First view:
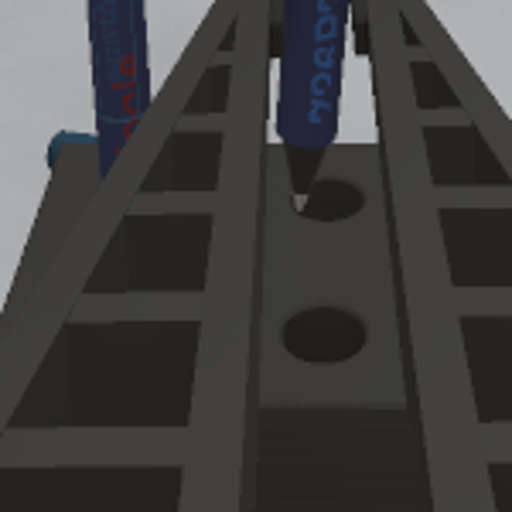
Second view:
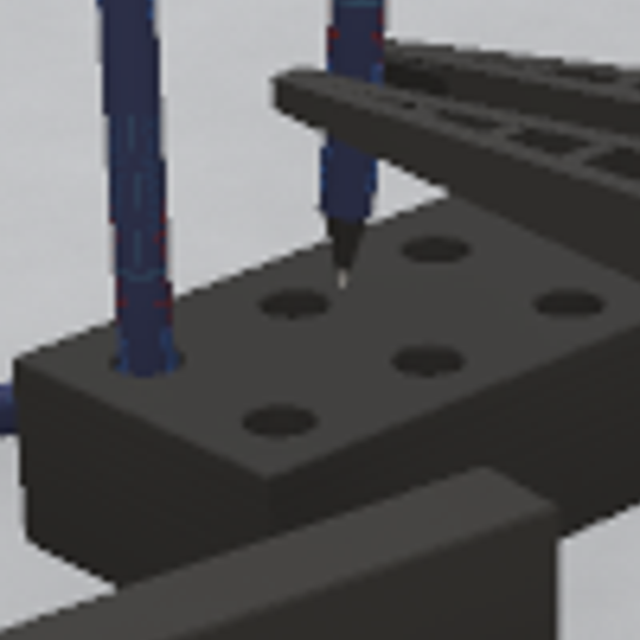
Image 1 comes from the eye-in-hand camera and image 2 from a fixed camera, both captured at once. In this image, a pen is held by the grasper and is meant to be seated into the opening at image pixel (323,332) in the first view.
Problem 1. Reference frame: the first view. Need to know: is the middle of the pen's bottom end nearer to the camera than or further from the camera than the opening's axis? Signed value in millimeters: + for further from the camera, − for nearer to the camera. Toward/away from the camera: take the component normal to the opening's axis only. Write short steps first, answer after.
The first view: lower end at [299, 209], opening at [323, 332]
The second view: lower end at [342, 288], opening at [428, 359]
Let g be the gap along the axis, d the offset away from the first view's camera, and s the offset to the right in the first view
s ≈ -2.3 mm
In the first view it looks 13.8 mm out along the axis: 0.79 g + 0.61 d = 13.8
In the second view it looks -11.3 mm across the axis (right is positive): -0.72 d + 0.7 s = -11.3
Solving: g = 7.1 mm, d = 13.5 mm
So: 13.5

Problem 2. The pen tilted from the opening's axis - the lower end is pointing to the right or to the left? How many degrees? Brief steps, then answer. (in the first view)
Lower end at [299, 209]
20 mm back along its center line: [312, 61]
If it were straight, that would be at [293, 60]
The difference has a component of 18.6 px to the right
At about 8.38 px/mm, that's 18.6 / 8.38 = 2.2 mm
Its top leans asin(2.2 / 20) = 6° that way, so its lower end points to the left
So: 6 degrees left
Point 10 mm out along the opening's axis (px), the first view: [320, 255]
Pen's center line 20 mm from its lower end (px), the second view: [350, 142]
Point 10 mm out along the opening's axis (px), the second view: [427, 289]
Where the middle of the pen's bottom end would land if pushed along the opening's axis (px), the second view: [343, 337]
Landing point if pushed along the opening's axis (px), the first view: [301, 259]
